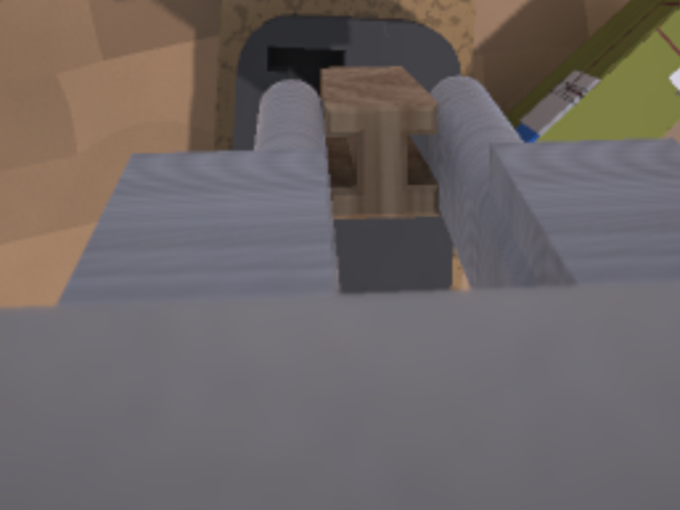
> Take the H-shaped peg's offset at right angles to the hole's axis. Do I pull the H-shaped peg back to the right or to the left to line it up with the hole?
left

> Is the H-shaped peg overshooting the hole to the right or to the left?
right

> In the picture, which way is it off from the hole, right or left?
right

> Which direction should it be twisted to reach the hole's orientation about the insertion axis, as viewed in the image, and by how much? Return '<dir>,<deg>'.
clockwise,4

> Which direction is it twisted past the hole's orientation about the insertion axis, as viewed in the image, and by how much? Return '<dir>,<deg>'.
counterclockwise,4

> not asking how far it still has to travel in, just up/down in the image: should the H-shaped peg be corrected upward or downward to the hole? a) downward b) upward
b

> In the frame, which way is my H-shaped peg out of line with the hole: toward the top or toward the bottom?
bottom
